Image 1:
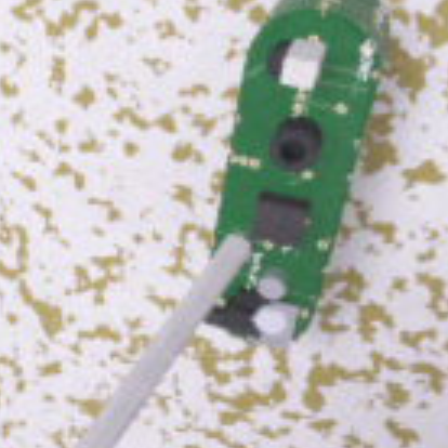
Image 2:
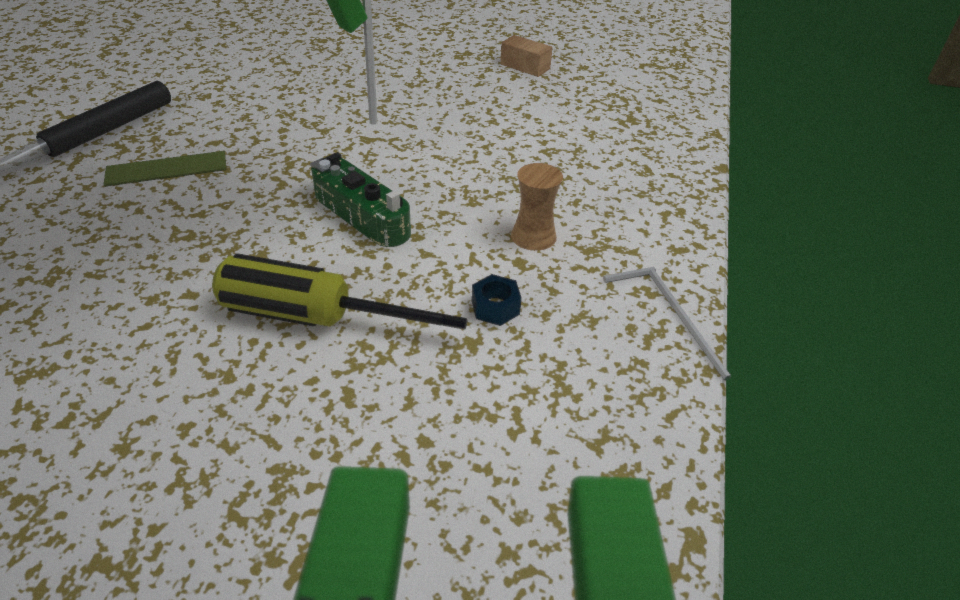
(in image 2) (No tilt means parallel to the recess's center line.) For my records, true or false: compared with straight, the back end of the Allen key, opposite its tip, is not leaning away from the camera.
False
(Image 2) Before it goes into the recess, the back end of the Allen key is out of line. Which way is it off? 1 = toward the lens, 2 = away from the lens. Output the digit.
2
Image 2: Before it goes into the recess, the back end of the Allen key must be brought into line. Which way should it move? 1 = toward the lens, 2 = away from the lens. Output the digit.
1
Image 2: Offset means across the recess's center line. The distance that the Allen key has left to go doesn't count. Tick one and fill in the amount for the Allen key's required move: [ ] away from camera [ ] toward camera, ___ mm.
Away from camera, 3 mm
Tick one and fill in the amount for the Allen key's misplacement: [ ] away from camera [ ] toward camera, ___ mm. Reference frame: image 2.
Toward camera, 3 mm
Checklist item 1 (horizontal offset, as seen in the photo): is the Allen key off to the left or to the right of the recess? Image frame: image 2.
Right
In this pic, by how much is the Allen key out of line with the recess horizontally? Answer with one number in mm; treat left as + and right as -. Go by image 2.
-3 mm
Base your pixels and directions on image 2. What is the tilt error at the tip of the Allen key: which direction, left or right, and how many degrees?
Left, 2°
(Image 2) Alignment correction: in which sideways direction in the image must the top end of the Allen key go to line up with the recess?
Left
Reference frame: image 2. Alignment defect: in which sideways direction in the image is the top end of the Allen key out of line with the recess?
Right
